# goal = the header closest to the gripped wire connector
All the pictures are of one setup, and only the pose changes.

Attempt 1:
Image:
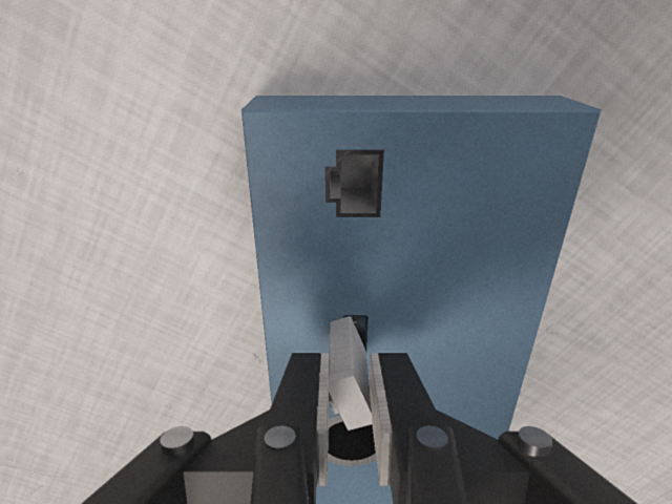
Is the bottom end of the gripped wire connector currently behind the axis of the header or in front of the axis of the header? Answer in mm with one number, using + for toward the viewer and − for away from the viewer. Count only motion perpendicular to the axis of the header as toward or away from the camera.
0
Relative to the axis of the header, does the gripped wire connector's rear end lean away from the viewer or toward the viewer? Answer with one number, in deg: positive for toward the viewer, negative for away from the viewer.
2
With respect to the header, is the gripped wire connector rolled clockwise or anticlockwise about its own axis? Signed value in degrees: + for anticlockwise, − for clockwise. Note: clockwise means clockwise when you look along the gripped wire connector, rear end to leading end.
21
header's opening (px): [355, 335]

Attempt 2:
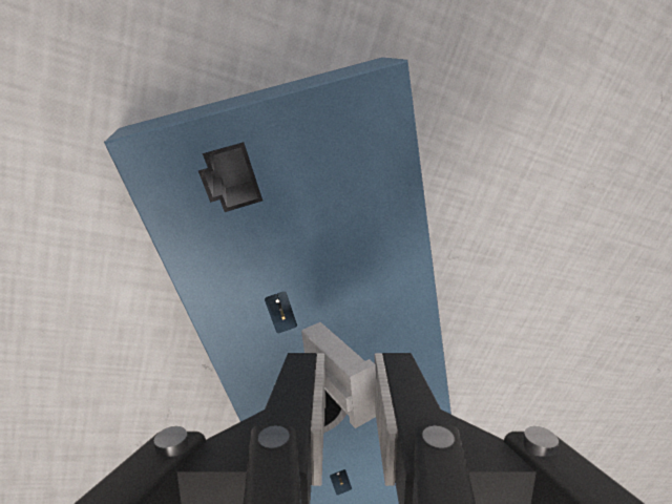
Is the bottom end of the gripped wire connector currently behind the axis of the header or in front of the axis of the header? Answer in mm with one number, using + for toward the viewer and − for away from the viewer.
-1
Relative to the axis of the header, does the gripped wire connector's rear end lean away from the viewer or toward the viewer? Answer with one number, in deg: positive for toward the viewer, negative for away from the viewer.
1
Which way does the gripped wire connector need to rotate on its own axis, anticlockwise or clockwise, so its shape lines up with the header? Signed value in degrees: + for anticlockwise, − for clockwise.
9
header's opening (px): [281, 312]

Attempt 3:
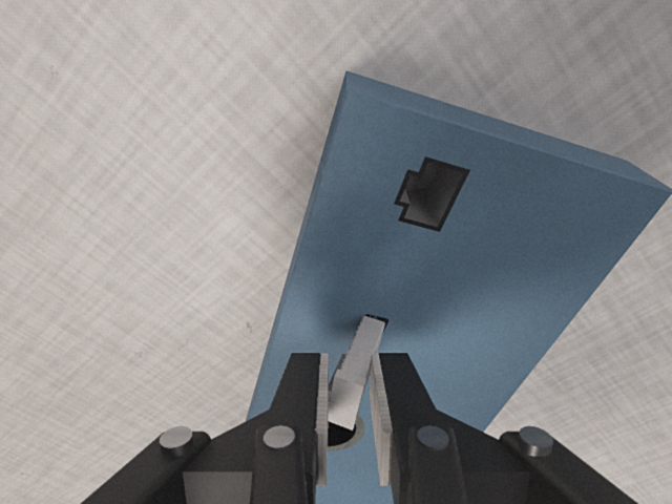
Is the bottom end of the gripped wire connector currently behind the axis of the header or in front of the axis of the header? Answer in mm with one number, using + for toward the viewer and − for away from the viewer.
0
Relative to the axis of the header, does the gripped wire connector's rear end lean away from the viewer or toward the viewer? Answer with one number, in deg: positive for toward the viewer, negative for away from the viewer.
5
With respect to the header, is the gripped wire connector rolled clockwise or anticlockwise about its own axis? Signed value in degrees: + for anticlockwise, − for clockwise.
9
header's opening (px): [369, 334]

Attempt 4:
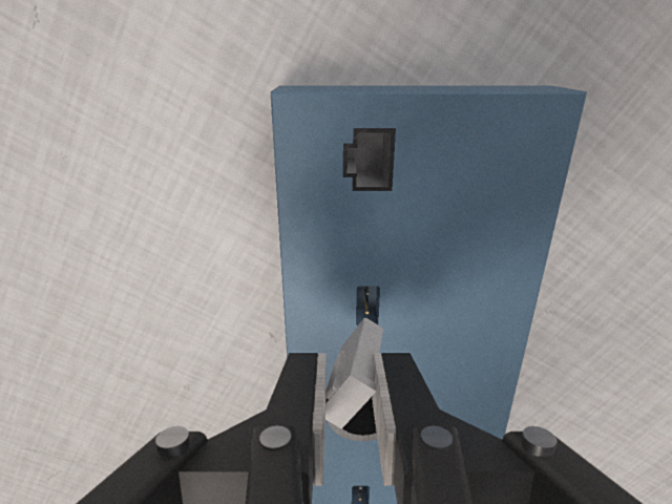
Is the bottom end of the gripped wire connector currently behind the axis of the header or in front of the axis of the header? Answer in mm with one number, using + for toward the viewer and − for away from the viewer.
-2
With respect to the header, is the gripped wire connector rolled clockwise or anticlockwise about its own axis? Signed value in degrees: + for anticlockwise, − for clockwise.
-30
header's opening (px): [367, 306]

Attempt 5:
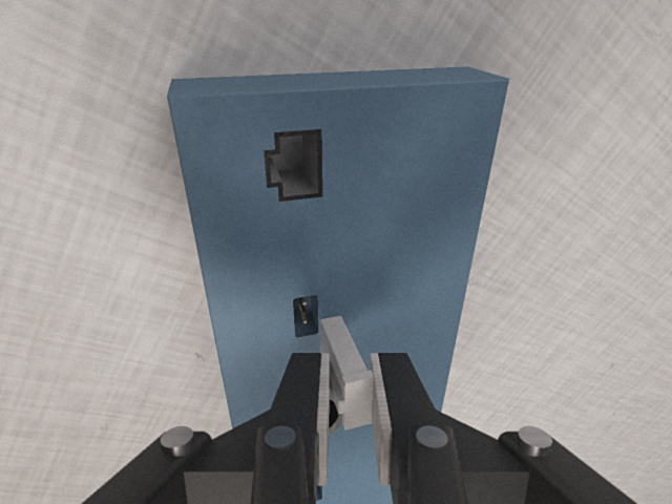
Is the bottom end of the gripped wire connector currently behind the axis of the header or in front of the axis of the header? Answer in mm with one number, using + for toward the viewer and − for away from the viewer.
-4
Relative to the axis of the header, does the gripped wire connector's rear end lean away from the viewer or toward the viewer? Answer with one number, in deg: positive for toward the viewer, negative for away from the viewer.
2
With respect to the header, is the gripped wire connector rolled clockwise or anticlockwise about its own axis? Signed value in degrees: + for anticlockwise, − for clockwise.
0
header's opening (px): [306, 316]
